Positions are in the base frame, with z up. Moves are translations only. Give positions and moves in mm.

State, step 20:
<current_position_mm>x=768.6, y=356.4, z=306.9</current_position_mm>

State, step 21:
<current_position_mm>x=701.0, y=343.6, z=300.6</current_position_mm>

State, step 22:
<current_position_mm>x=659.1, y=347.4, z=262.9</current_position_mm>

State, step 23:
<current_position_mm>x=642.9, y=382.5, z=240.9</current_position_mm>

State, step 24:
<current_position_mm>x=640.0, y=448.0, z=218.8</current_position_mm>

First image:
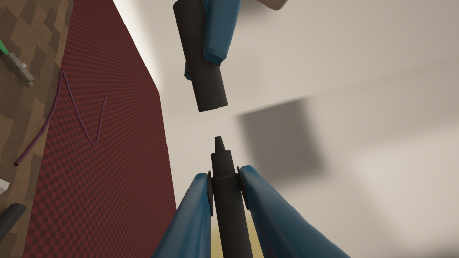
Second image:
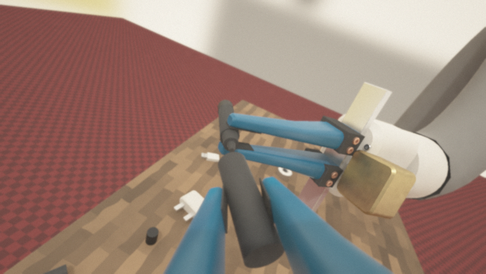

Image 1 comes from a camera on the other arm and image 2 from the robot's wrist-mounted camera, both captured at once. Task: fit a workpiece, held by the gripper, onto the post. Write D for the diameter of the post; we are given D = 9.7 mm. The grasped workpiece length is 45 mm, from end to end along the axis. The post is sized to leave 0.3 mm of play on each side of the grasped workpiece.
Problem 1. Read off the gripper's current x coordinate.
640.0 mm
